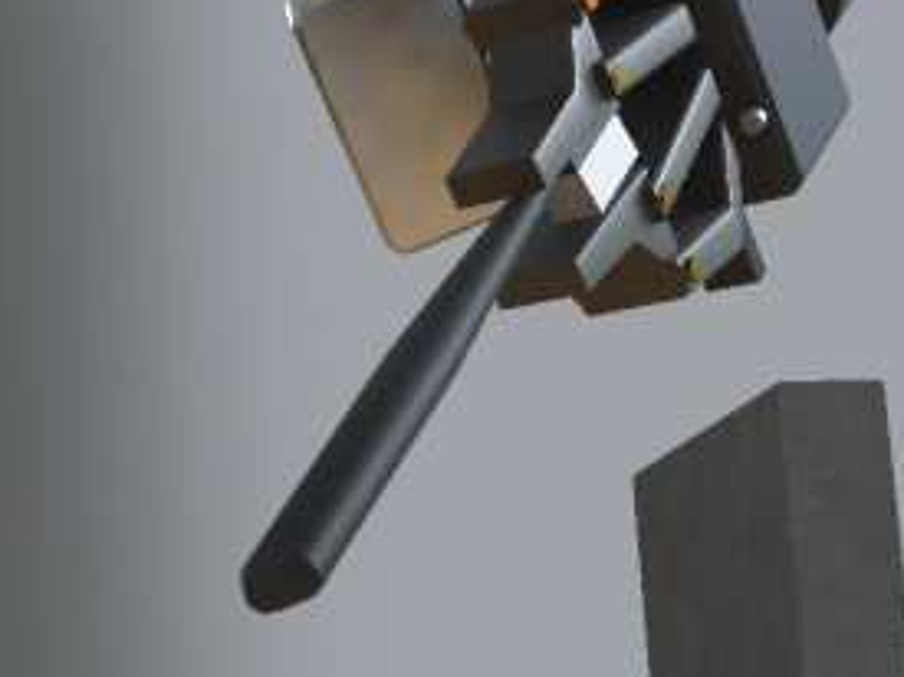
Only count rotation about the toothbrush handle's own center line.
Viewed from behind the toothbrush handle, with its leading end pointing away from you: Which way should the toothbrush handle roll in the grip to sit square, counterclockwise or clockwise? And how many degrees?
7 degrees counterclockwise
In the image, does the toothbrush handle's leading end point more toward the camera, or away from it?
toward
